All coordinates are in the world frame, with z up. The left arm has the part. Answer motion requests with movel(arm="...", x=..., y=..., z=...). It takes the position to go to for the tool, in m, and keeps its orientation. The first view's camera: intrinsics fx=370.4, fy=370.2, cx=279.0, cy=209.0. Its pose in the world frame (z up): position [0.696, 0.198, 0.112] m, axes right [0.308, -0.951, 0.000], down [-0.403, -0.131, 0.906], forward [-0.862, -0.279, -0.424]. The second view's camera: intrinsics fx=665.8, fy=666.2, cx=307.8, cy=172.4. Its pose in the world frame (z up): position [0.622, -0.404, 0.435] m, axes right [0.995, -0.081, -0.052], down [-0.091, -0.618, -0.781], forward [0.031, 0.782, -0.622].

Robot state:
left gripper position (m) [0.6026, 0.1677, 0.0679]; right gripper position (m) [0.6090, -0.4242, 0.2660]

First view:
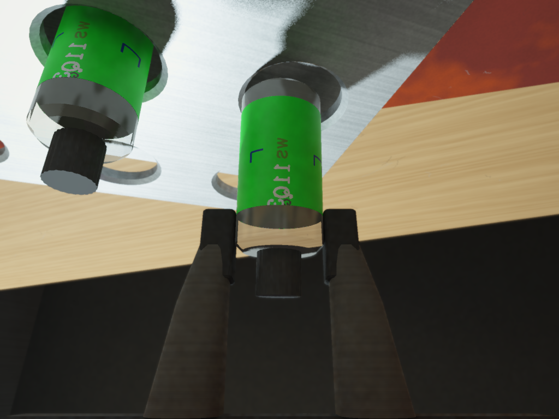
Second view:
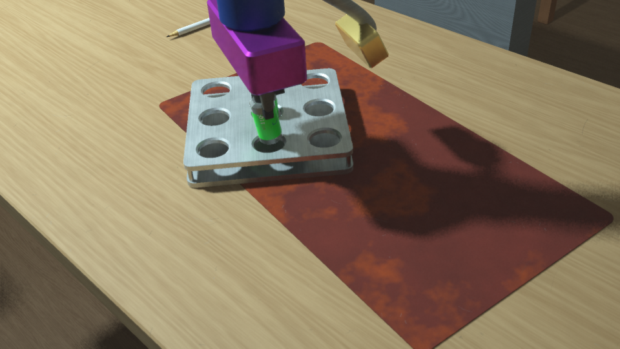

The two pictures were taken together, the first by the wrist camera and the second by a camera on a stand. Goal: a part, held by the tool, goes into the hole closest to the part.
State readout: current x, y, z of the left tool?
[0.6026, 0.1677, 0.0679]
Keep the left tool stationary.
movel(arm="left", x=0.6026, y=0.1677, z=0.0679)
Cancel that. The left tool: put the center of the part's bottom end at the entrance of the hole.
movel(arm="left", x=0.5995, y=0.1626, z=0.0664)
